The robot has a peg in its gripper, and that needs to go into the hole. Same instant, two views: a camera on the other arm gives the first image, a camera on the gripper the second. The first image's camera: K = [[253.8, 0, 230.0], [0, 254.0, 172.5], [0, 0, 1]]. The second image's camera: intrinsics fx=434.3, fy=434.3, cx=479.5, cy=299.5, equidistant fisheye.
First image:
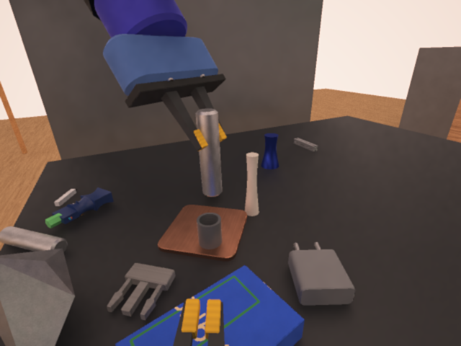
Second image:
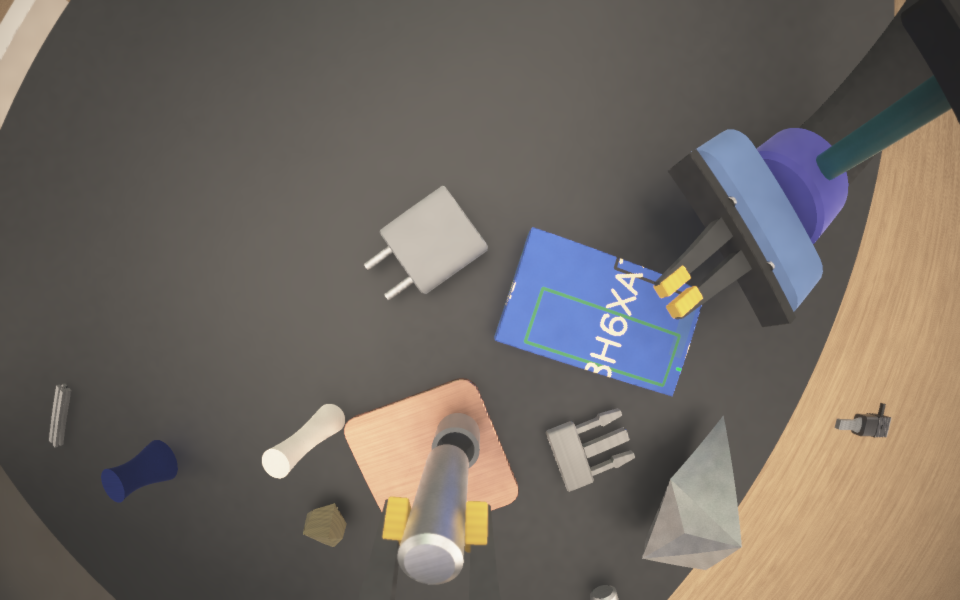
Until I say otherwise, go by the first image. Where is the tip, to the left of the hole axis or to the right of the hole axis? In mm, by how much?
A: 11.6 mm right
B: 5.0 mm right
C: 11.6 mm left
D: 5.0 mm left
B
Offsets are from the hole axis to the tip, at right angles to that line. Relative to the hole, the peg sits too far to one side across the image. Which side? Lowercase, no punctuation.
right
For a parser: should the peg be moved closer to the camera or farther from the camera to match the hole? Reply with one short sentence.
It should be moved farther from the camera.
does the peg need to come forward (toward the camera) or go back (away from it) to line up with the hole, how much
back, 2.4 mm
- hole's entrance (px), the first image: (208, 219)
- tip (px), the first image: (212, 193)
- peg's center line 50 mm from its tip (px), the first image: (208, 138)
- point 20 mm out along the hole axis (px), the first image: (207, 201)
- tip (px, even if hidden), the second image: (447, 462)
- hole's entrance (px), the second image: (455, 450)
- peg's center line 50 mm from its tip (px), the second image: (436, 523)
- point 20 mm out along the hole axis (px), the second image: (452, 465)
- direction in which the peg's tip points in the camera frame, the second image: [0.00, -0.02, 1.00]
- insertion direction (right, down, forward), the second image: [0.00, -0.01, 1.00]
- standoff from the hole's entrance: 29.3 mm
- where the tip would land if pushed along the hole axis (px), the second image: (452, 439)
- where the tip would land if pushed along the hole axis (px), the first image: (214, 220)
